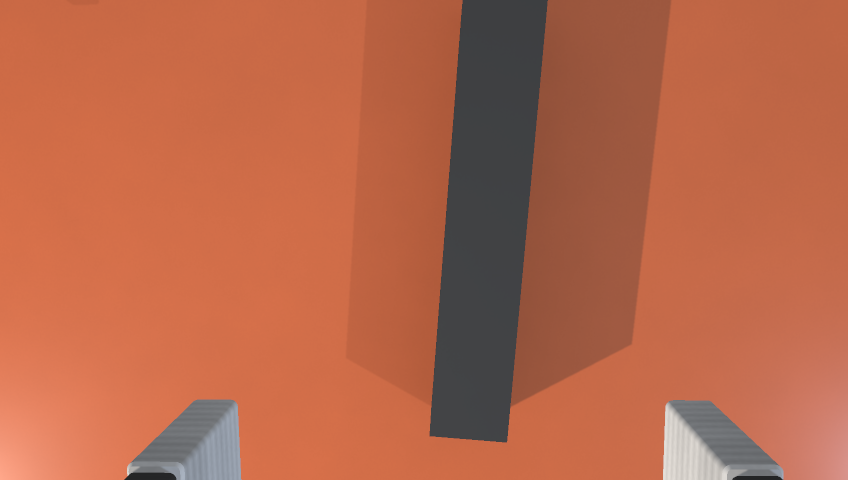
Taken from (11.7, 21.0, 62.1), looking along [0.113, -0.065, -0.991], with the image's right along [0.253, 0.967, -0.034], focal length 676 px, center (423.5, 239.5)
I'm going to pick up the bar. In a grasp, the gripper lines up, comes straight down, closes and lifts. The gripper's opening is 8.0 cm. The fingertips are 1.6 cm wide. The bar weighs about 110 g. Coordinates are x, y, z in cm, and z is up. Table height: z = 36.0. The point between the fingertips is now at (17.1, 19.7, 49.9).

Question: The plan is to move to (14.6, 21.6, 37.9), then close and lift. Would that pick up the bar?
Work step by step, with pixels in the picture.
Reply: Open fingertips: (373, 228) and (596, 226)
Their height above the table: 1.9 cm
Way in: clear.
The fingers overlap it by 1.0 cm from their tips.
Width at the pads: 2.8 cm
Once gripped, the pads press on it head-on.
Weight: about 110 g
Center of mass: (483, 222), 0.2 cm horizontally from the middle of where it's gripped
The pads can hold that.
Answer: Yes.

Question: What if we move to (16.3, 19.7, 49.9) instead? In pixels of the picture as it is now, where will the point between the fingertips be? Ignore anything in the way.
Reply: (439, 409)

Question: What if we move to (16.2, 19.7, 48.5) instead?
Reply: (438, 380)
